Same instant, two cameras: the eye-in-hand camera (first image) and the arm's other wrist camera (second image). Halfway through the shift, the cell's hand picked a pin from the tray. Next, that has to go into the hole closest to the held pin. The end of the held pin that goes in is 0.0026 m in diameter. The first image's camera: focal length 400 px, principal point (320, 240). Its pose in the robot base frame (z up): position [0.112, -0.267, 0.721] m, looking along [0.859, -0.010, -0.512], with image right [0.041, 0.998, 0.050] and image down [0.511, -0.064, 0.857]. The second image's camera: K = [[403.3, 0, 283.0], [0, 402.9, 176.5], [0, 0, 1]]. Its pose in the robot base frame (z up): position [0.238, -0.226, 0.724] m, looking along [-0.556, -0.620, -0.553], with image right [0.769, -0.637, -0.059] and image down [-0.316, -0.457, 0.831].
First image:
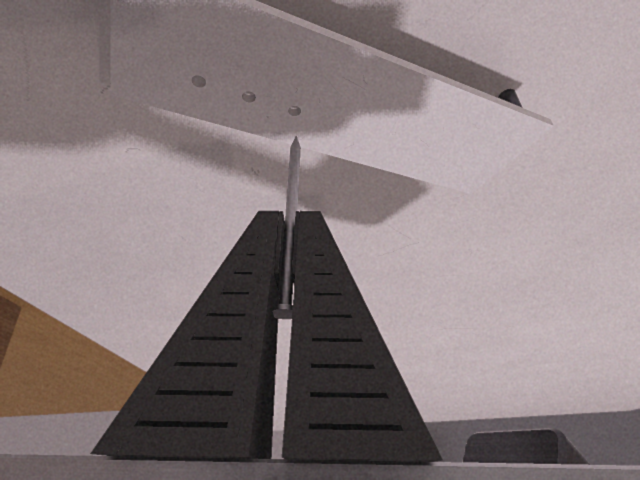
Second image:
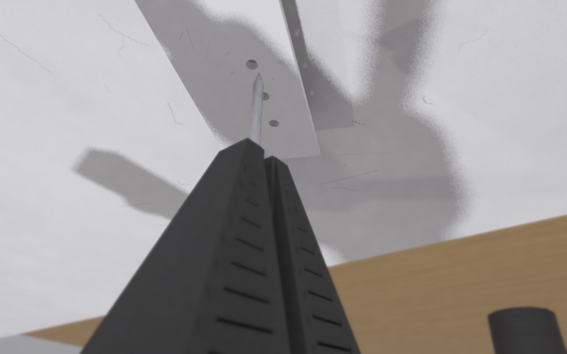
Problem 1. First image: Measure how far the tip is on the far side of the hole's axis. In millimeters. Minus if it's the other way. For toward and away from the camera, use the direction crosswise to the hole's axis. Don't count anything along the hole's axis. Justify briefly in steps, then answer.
The first image: tip at (296, 136), hole at (294, 111)
The second image: tip at (259, 73), hole at (251, 64)
Let g be the gap along the axis, d the offset away from the first image's camera, and s the offset to the right in the first image
s ≈ 0.2 mm
In the first image it looks 6.1 mm out along the axis: 0.66 g + 0.75 d = 6.1
In the second image it looks 1.7 mm out along the axis: 0.66 g - 0.54 d - 0.52 s = 1.7
Solving: g = 5.5 mm, d = 3.3 mm
Final answer: 3.3
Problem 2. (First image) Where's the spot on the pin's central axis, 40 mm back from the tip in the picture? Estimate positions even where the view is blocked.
(286, 281)
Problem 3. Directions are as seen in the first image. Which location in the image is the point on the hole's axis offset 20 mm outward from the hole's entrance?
(296, 172)
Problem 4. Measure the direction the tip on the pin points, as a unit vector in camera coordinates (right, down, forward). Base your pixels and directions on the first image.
[0.02, -0.86, 0.51]
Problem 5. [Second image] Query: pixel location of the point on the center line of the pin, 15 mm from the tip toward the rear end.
(256, 120)
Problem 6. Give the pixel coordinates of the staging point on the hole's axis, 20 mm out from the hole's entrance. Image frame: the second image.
(243, 122)
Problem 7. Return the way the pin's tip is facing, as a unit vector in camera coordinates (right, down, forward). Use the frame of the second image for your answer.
[0.02, -0.86, 0.51]
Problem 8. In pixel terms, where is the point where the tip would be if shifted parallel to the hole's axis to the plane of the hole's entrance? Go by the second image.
(261, 58)
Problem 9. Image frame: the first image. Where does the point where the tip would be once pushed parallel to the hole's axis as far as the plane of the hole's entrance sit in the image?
(295, 121)
